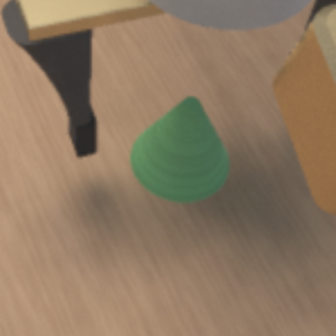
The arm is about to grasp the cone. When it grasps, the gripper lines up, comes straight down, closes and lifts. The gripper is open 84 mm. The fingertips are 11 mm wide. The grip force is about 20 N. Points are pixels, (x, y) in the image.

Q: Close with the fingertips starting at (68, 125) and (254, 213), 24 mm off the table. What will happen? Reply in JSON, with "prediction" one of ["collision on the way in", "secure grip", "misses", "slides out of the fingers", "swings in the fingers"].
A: {"prediction": "misses"}
